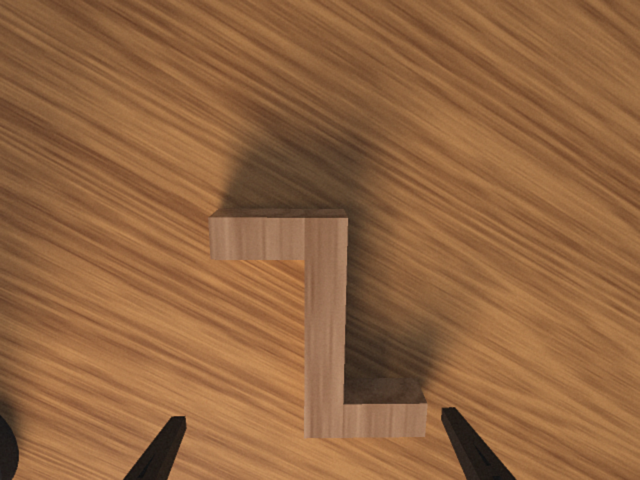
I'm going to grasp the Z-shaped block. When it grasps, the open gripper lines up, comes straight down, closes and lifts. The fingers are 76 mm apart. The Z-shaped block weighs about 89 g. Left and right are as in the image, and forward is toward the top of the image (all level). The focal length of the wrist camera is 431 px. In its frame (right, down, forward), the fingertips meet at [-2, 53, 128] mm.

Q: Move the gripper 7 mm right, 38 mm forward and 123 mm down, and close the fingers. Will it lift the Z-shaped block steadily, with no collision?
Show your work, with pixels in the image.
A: Open fingertips: [255, 217] and [392, 214]
Their height above the table: 14 mm
Way in: a finger hits the Z-shaped block at [252, 225].
Answer: No.

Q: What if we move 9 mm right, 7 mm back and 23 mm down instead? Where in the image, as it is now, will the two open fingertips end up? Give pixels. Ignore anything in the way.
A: [231, 397] and [446, 391]

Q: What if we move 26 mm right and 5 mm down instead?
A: [274, 409] and [517, 401]

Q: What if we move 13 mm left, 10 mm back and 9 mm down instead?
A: [155, 431] and [391, 423]

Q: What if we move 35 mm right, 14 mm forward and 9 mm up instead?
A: [304, 396] and [583, 387]
